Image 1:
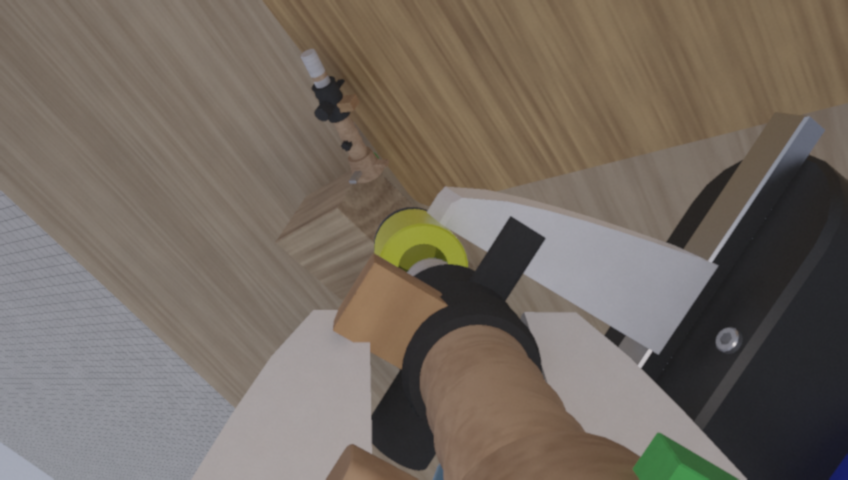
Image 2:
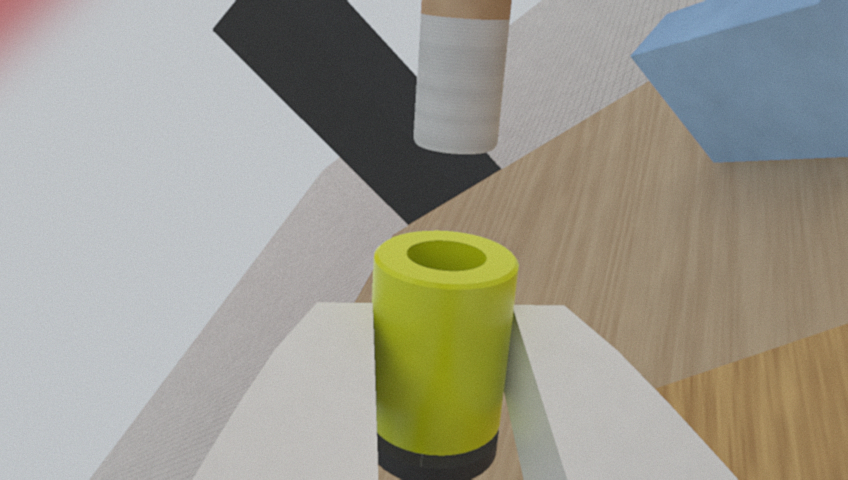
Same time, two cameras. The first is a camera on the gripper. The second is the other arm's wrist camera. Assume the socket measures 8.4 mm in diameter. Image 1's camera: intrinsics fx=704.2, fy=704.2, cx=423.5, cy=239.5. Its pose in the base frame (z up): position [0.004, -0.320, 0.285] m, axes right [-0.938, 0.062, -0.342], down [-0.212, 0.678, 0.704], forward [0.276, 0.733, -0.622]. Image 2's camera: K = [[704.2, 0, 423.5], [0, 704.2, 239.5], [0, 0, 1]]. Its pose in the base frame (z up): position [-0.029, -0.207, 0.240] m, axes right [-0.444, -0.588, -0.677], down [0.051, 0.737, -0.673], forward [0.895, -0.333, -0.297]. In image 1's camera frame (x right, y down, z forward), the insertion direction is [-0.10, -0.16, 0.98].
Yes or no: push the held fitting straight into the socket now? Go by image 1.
Yes. It's lined up and straight, so slide it straight in.
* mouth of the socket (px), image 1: [423, 268]
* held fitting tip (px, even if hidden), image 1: [431, 284]
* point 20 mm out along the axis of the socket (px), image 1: [437, 298]
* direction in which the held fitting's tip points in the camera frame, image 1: [-0.10, -0.16, 0.98]
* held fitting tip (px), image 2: [455, 143]
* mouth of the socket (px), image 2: [446, 254]
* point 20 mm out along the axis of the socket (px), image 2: [462, 57]
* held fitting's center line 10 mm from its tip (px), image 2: [463, 38]
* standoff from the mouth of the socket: 11.7 mm
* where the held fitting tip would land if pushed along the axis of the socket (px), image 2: [446, 254]
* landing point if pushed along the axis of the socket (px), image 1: [423, 268]
